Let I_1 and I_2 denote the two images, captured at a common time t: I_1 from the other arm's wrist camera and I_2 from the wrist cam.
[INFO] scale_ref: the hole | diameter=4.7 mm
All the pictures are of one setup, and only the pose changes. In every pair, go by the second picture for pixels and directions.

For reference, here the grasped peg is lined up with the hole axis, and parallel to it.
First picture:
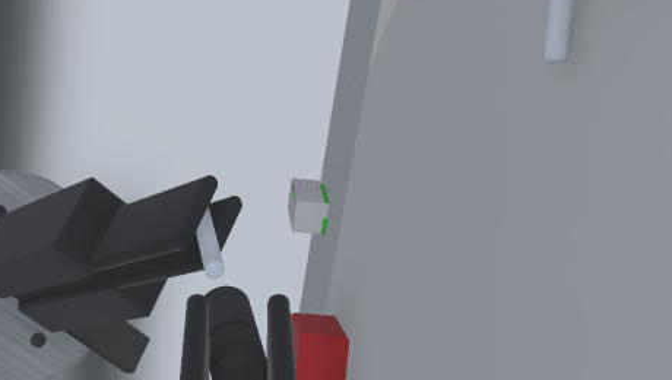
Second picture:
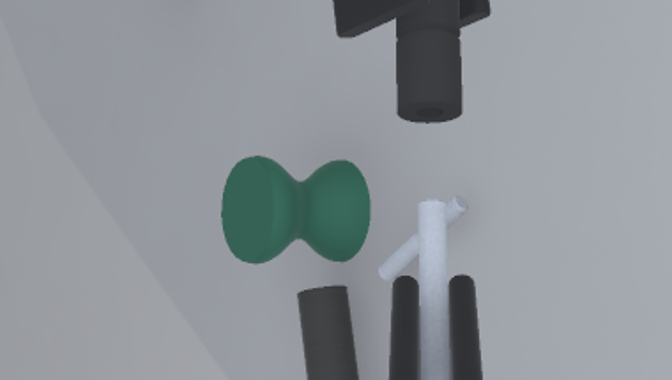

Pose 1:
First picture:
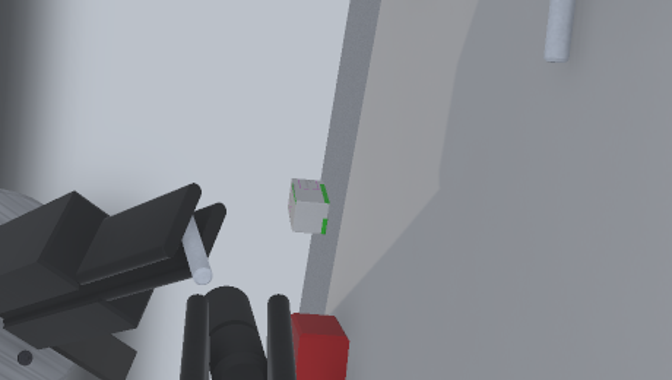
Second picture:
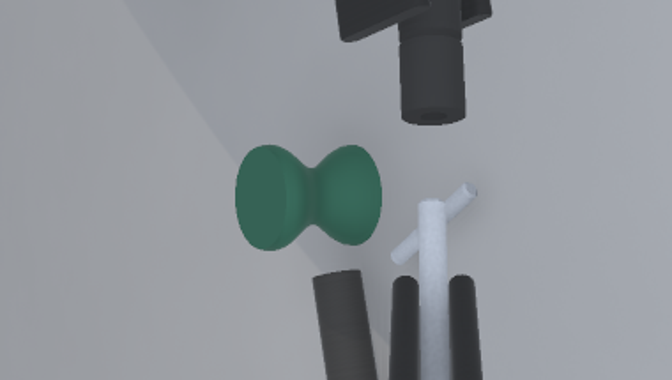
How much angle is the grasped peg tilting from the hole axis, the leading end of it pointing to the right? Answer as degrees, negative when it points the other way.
+1.0
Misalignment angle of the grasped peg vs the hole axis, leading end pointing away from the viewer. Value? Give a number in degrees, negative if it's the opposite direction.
+2.5
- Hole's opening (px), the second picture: (433,116)

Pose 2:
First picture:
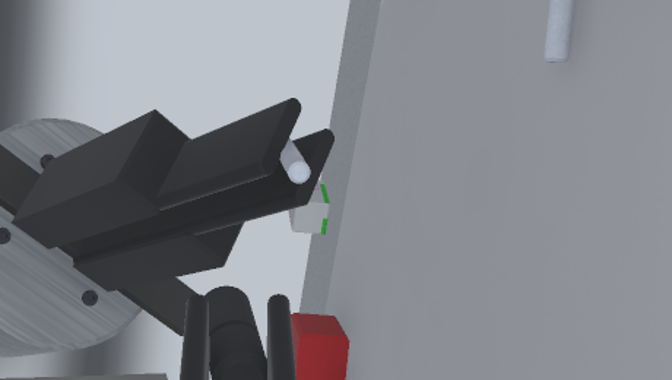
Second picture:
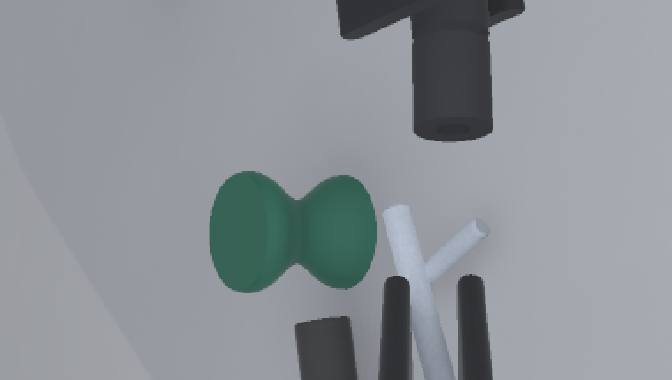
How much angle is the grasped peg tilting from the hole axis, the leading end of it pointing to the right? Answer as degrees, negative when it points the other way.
-13.6
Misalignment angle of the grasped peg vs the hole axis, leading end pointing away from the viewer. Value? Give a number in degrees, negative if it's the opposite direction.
+6.0
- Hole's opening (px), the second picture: (453,129)
